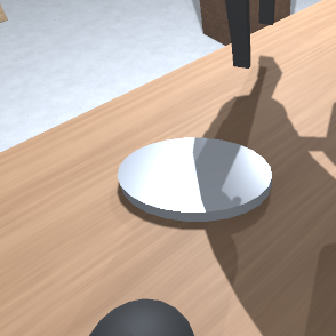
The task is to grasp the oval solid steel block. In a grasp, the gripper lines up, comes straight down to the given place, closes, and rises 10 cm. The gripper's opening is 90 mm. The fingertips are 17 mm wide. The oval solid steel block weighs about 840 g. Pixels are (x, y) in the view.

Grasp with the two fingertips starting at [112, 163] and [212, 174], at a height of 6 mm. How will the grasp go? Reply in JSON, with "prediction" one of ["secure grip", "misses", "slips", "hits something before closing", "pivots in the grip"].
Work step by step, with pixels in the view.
Way in: a finger hits the oval solid steel block at [222, 163].
Answer: {"prediction": "hits something before closing"}
